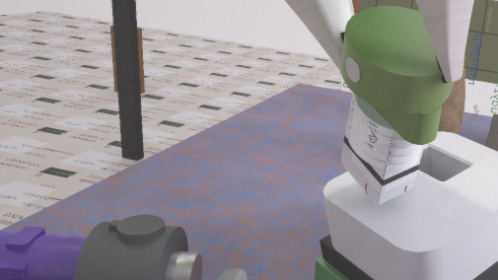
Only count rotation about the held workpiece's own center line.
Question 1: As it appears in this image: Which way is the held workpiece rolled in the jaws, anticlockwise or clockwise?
clockwise
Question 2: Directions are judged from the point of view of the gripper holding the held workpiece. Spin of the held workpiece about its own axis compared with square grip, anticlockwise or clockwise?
clockwise
